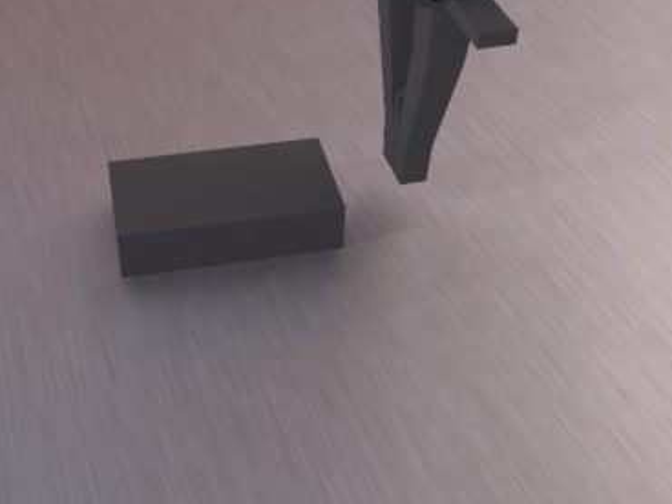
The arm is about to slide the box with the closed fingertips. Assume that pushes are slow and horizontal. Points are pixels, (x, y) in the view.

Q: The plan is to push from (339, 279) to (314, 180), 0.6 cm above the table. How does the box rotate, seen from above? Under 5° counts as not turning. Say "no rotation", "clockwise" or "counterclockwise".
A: counterclockwise
